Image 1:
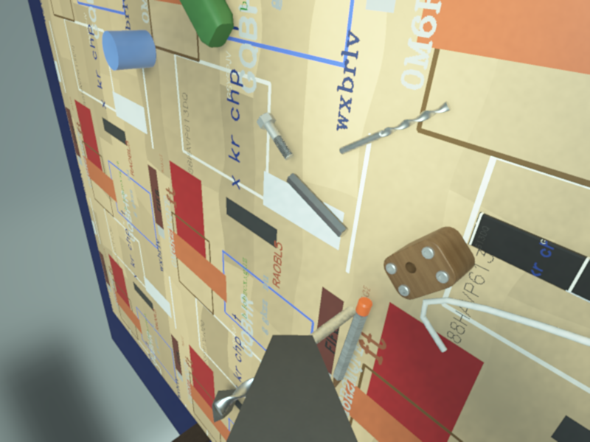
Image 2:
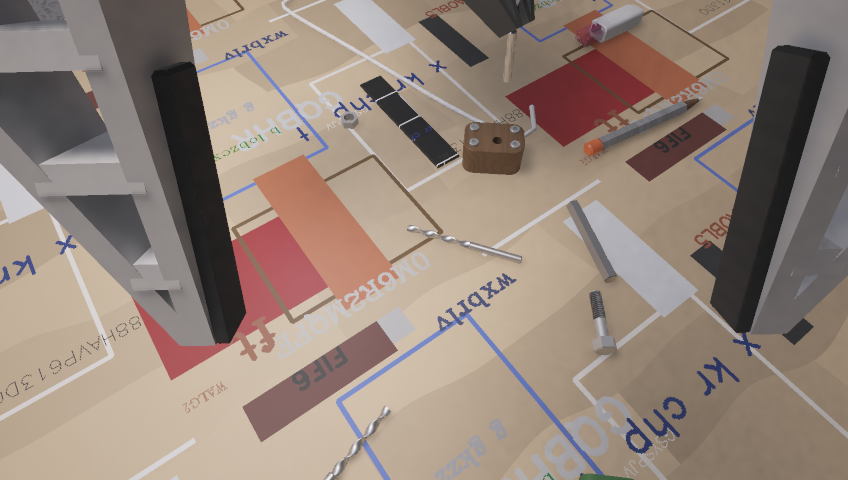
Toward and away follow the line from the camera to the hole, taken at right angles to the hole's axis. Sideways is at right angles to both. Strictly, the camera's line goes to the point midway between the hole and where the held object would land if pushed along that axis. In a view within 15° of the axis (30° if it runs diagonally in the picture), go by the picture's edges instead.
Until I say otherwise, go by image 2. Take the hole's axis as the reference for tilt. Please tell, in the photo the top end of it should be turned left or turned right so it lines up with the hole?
right
